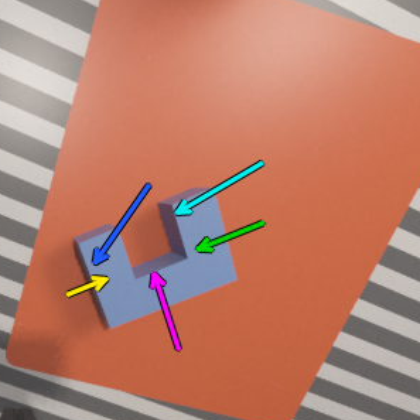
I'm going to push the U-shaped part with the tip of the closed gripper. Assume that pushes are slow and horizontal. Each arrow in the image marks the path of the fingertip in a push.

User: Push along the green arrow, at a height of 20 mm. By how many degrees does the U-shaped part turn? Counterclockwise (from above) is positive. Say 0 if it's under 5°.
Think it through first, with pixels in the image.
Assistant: The push goes from (262, 223) to (198, 248).
In the image, it goes mostly left.
The center of mass is at (153, 263).
The push's line passes through the center of mass.
Pushing left, through the center of mass, slides it with almost no turn.
Answer: 0
